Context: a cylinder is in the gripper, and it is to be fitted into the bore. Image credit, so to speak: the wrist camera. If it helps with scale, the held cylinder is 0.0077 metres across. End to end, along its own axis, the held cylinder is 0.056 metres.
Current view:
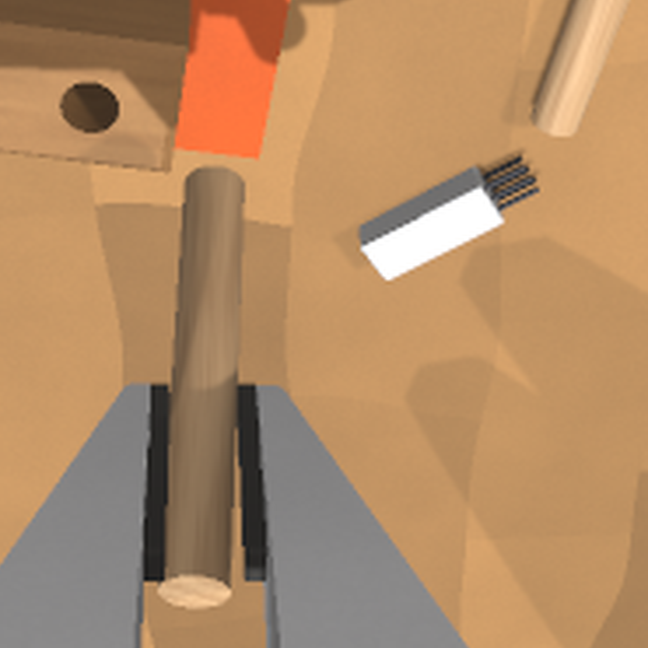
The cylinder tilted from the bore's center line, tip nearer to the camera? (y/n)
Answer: yes
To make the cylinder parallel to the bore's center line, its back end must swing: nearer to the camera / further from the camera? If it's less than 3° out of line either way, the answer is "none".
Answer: nearer
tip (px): (214, 186)
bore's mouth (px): (90, 107)
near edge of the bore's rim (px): (91, 82)
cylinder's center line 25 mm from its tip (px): (206, 347)
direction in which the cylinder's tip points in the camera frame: [0.04, -0.84, 0.55]
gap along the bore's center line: 14.6 mm
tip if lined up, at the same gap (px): (81, 171)
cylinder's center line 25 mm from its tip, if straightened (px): (211, 314)
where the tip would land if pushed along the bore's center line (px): (215, 122)
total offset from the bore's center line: 16.9 mm
